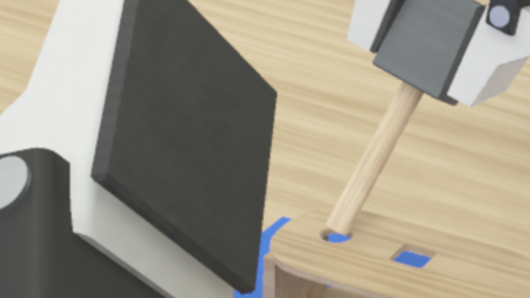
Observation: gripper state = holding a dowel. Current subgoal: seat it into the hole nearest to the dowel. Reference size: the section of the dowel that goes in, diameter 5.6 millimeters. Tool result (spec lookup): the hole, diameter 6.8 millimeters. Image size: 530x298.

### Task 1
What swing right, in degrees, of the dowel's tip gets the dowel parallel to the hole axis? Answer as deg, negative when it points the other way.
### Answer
27
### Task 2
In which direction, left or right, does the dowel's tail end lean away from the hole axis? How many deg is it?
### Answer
right, 27°
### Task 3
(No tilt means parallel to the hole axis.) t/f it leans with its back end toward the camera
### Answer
false
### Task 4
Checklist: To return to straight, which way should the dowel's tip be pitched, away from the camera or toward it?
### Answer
The tip should be pitched 20° away from the camera.
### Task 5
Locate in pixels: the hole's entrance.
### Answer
(336, 234)
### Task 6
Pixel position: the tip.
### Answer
(336, 229)
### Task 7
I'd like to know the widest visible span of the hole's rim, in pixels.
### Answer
29 px
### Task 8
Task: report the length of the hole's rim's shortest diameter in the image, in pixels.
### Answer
14 px
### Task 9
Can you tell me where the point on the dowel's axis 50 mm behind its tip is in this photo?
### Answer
(439, 38)
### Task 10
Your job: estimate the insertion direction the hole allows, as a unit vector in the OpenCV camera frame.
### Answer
[-0.07, 0.93, 0.36]
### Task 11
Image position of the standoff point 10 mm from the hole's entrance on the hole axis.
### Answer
(337, 195)
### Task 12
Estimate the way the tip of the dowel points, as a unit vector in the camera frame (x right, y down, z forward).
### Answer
[-0.47, 0.88, -0.03]
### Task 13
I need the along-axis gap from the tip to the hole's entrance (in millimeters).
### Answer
2 mm
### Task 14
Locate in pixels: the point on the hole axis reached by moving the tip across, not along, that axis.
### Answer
(336, 228)
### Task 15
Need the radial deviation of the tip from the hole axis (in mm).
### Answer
1 mm
